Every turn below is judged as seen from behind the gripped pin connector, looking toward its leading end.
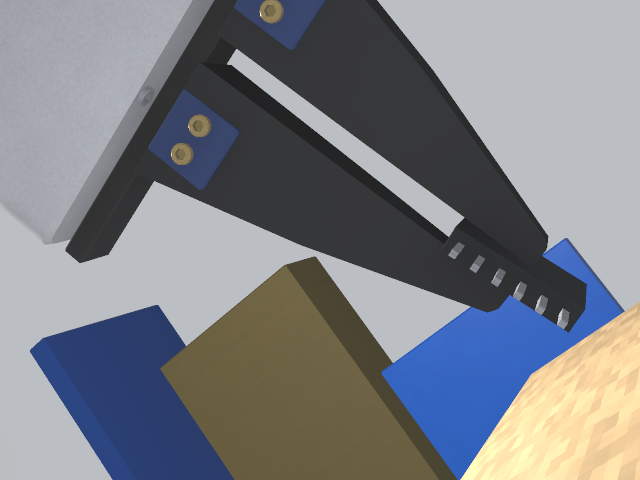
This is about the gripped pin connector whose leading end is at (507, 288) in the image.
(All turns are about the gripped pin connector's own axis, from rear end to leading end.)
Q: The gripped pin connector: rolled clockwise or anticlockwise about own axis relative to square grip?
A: clockwise
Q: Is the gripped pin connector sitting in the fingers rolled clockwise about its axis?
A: yes
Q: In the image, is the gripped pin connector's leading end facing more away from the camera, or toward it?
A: toward
